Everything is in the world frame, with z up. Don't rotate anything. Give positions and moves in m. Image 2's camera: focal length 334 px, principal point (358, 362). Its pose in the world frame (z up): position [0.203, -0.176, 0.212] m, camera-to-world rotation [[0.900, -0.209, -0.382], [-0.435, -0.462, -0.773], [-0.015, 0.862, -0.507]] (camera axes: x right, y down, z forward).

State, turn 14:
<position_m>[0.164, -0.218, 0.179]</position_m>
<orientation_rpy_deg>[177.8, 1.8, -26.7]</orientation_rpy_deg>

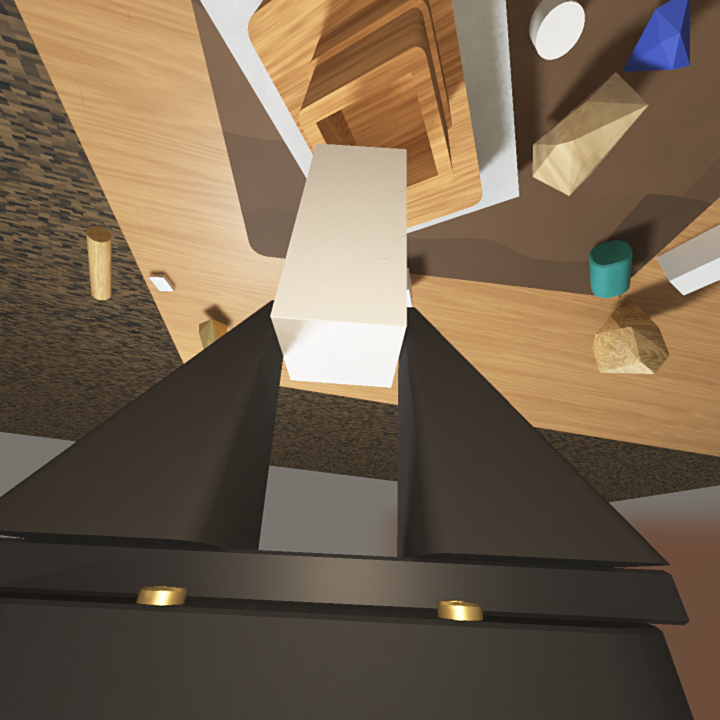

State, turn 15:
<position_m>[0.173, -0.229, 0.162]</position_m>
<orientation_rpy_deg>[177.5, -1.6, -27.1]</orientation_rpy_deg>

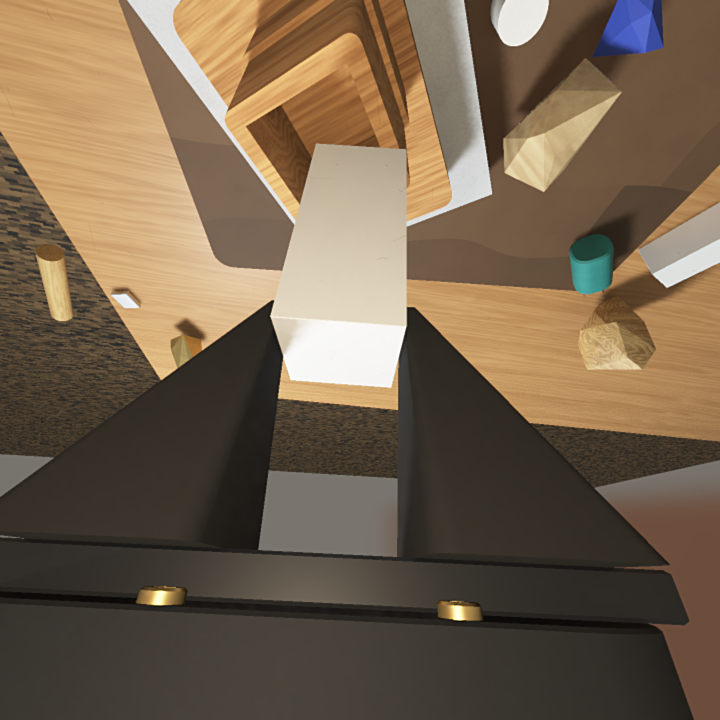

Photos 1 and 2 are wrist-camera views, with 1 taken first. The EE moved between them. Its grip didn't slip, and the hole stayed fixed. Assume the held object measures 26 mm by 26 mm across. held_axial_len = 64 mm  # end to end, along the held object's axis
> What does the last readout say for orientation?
[177.5, -1.6, -27.1]
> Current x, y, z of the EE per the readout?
[0.173, -0.229, 0.162]
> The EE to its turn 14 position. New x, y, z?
[0.164, -0.218, 0.179]
